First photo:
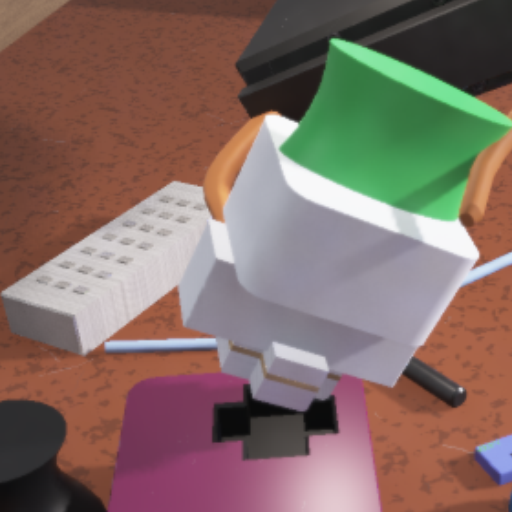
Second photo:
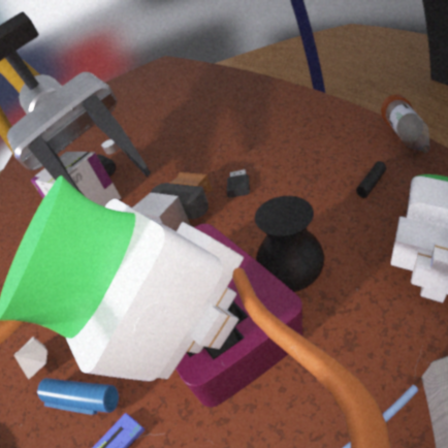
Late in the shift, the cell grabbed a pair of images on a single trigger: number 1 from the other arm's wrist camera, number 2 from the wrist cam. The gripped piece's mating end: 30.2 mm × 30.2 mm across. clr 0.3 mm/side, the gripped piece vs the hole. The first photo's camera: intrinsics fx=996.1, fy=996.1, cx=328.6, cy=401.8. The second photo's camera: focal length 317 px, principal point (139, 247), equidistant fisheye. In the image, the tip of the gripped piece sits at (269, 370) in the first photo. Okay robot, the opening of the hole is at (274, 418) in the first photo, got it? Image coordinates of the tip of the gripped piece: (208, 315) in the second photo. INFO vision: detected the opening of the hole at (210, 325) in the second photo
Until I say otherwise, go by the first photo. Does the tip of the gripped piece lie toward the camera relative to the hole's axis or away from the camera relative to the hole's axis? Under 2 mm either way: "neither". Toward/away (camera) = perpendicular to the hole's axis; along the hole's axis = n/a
away
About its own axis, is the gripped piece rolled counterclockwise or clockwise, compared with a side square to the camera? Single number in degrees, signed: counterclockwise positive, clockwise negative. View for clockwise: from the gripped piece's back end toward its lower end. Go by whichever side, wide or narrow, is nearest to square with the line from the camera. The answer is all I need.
24
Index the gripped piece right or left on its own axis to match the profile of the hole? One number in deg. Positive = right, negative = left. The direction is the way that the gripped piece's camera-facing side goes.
-8
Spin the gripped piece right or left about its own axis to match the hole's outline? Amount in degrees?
left, 8°
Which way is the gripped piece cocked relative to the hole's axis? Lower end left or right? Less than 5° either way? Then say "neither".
left
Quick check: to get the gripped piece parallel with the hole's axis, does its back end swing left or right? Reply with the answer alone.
left
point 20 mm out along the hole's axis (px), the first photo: (268, 355)
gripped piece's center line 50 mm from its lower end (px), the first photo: (358, 208)
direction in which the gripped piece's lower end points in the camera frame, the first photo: [-0.44, 0.74, 0.50]
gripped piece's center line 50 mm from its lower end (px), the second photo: (114, 284)
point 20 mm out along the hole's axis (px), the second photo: (198, 300)
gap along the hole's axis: 12.6 mm
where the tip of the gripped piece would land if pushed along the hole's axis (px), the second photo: (215, 330)
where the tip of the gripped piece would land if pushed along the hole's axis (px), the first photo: (273, 409)
